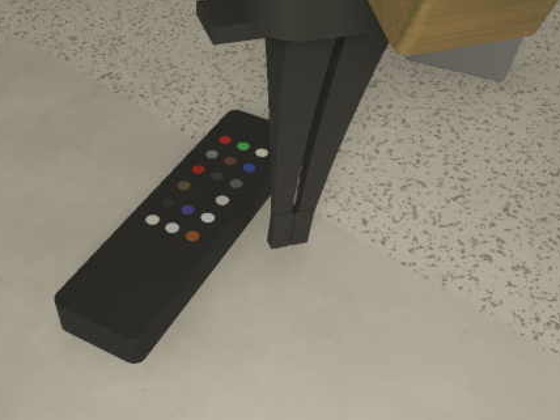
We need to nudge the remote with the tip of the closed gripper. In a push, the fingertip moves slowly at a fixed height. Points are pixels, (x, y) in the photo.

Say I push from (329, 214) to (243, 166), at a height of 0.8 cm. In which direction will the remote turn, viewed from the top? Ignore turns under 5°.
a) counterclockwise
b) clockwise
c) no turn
a
